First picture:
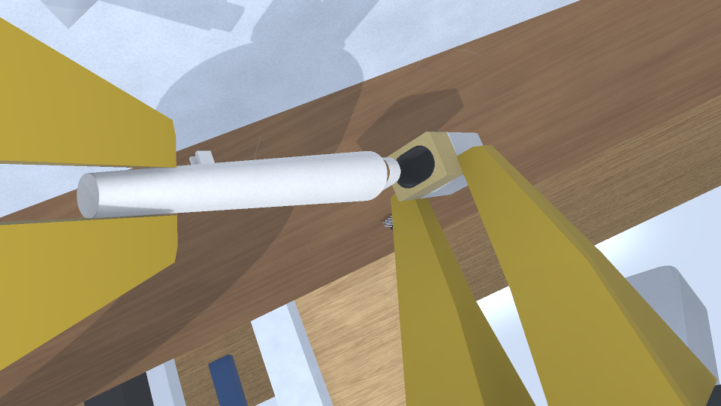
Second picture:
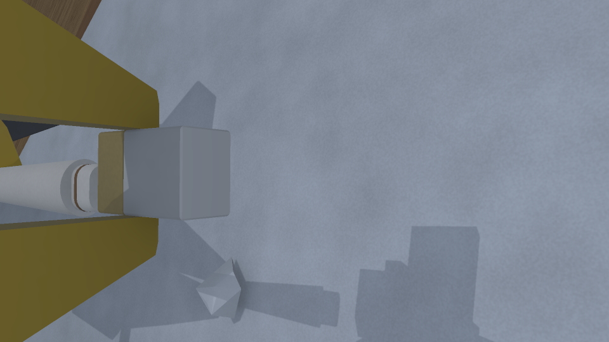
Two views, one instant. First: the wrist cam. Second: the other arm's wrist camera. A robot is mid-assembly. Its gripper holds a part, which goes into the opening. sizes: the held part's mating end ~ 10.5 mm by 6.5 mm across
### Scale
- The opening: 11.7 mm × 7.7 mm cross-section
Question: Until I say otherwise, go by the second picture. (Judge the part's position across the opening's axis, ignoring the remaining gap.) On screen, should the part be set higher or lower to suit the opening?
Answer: higher
